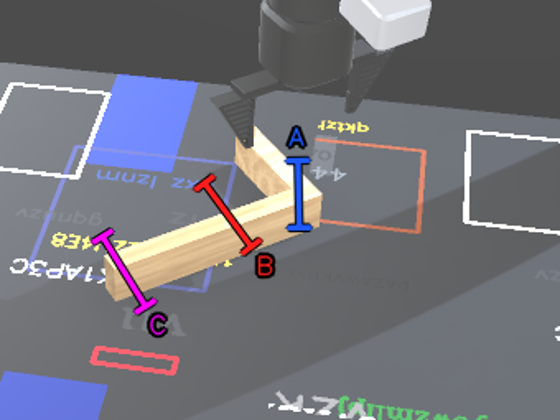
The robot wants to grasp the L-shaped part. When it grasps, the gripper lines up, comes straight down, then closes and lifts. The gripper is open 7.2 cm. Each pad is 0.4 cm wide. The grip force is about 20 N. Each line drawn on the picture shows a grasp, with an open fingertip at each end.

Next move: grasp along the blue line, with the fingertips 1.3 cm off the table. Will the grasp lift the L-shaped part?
No
